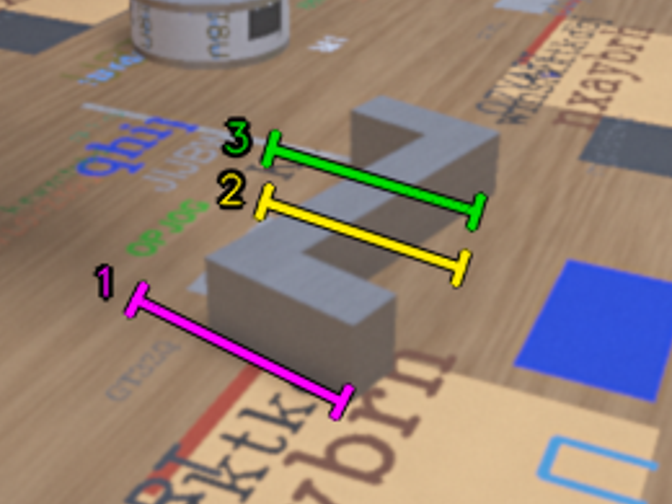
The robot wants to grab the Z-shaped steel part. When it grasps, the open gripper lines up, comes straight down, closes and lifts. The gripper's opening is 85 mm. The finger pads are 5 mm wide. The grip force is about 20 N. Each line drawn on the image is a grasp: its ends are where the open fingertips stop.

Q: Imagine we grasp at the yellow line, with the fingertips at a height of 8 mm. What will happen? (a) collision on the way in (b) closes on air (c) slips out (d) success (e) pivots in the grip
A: d
